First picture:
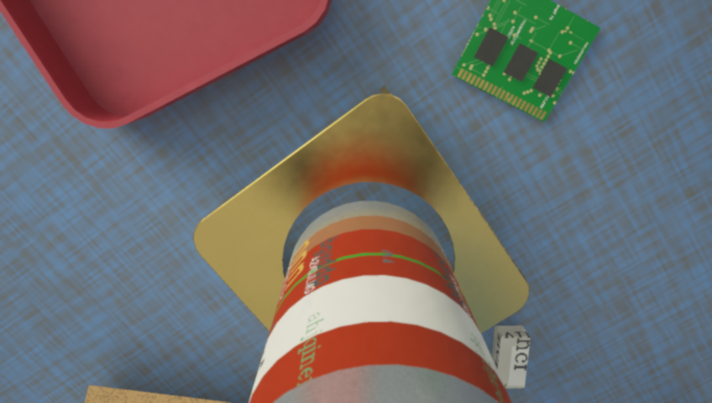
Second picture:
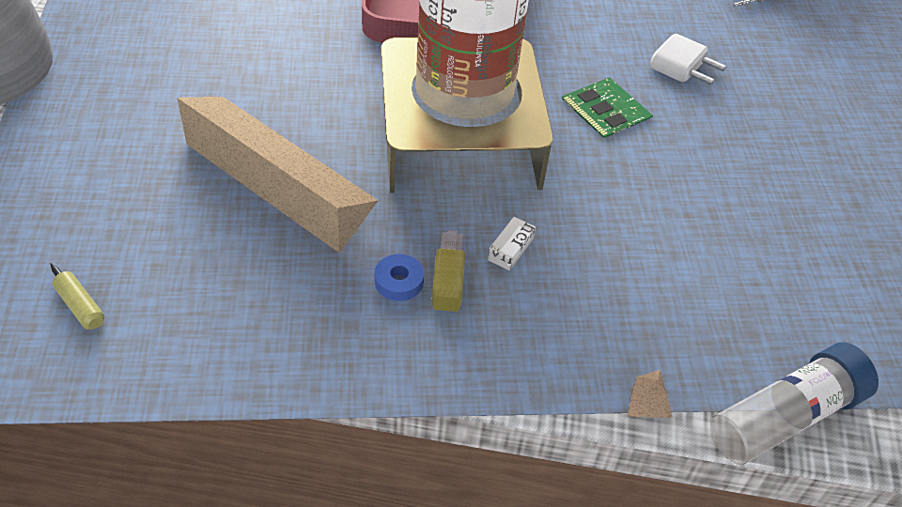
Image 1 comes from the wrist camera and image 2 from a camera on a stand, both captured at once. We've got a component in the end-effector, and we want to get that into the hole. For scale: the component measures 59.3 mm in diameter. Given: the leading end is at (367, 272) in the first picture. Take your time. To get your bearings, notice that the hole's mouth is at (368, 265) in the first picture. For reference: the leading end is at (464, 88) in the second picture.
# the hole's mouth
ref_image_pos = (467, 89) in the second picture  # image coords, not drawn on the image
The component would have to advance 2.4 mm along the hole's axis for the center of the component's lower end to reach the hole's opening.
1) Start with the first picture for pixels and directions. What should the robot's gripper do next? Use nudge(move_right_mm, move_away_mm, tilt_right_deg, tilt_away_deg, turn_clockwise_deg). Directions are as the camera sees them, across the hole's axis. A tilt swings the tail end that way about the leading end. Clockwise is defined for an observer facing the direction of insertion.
nudge(0.5, -2.2, 0, 0, 0)
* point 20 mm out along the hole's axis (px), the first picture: (370, 290)
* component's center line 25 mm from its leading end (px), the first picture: (370, 306)
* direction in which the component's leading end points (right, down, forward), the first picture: [-0.01, -0.31, 0.95]
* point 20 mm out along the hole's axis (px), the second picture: (469, 62)
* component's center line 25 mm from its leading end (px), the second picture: (468, 54)
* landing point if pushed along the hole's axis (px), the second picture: (464, 91)
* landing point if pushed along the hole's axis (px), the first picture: (367, 270)
